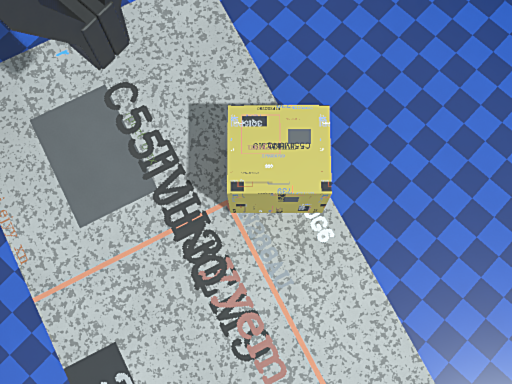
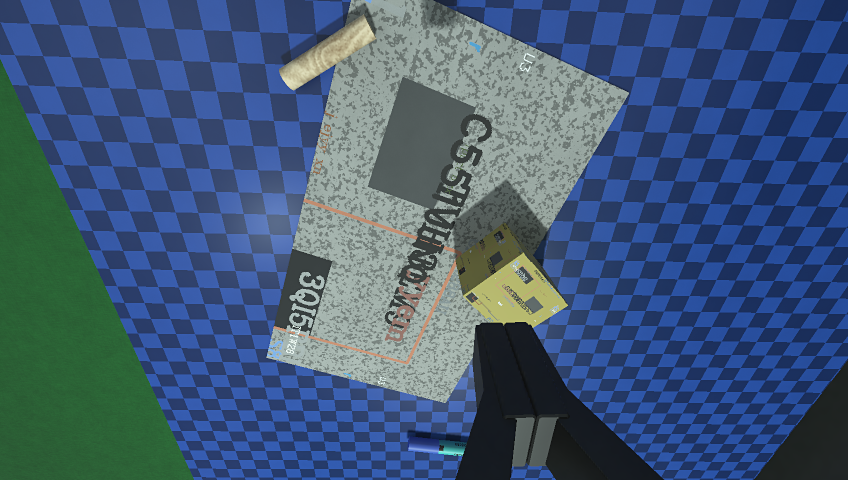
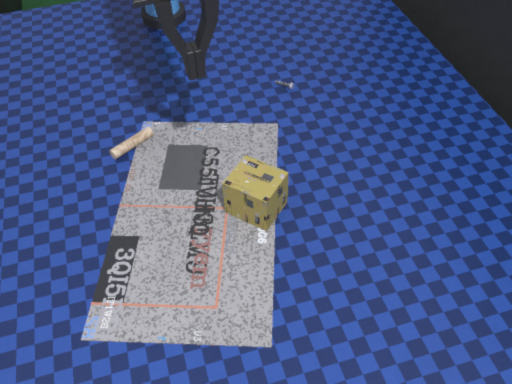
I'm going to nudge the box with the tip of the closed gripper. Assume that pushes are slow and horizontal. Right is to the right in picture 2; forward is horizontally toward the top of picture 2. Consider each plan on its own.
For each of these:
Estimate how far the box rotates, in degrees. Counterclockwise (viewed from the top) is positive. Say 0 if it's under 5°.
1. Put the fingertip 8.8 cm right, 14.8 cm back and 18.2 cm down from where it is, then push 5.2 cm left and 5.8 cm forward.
-44
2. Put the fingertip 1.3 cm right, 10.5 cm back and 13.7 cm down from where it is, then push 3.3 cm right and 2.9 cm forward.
0
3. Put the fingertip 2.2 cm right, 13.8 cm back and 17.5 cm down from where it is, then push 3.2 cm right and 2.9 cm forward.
26
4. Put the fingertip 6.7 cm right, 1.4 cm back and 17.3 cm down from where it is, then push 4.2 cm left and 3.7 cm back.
46
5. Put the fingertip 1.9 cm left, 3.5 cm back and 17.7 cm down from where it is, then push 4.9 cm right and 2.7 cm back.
0
